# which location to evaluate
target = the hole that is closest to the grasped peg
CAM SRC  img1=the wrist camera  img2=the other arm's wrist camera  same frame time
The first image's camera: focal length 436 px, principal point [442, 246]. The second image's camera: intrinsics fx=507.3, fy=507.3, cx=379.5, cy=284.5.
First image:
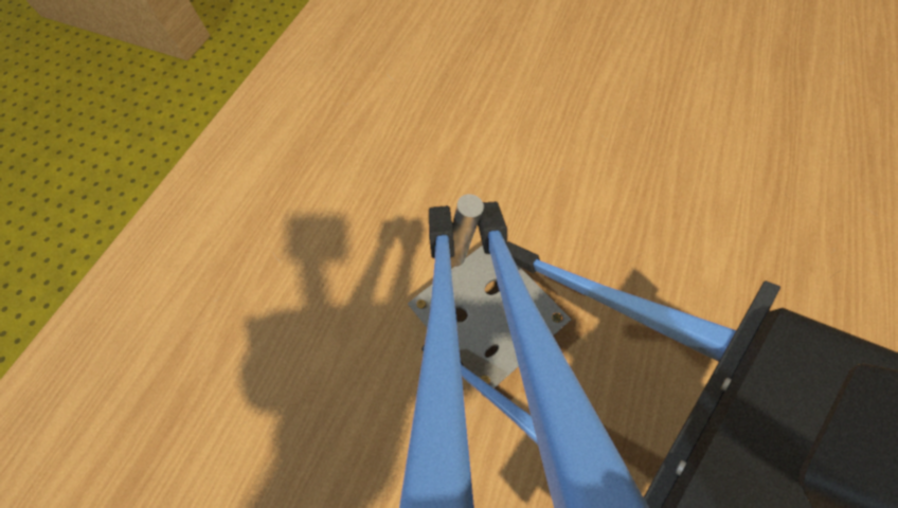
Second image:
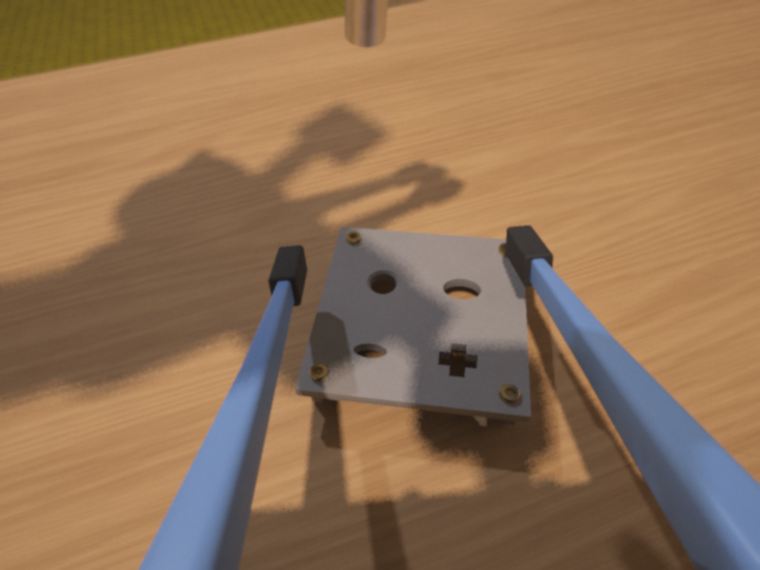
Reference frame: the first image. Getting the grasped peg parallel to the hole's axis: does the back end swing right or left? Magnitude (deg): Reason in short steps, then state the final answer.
Lower end at [454, 257]
30 mm back along its center line: [466, 219]
If it were straight, that would be at [453, 219]
The difference has a component of 13.2 px right
At about 3.06 px/mm, that's 13.2 / 3.06 = 4.3 mm
Its back end leans asin(4.3 / 30) = 8° that way, so its lower end points left
Answer: 8° left
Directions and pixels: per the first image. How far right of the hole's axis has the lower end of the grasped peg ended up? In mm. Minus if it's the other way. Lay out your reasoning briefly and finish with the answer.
Lower end at [454, 257], hole at [460, 314]
Gap along the axis ≈ 76.0 mm
Pushed straight in, it lands at [457, 314]
Its miss has a component of 2.7 px left
Scale that way ≈ 1.83 px/mm
Offset = 2.7 / 1.83 = 1.5 mm
Answer: -1.5
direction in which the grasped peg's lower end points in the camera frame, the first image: [-0.10, 0.44, 0.89]
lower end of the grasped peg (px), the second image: [365, 35]
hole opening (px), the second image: [383, 282]
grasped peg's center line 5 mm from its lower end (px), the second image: [366, 11]
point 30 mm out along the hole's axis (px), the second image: [379, 210]
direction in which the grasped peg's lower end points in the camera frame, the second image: [-0.06, 0.56, 0.83]
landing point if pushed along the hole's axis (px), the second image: [379, 279]
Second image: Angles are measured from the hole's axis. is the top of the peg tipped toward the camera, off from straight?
yes
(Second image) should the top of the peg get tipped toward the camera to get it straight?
no
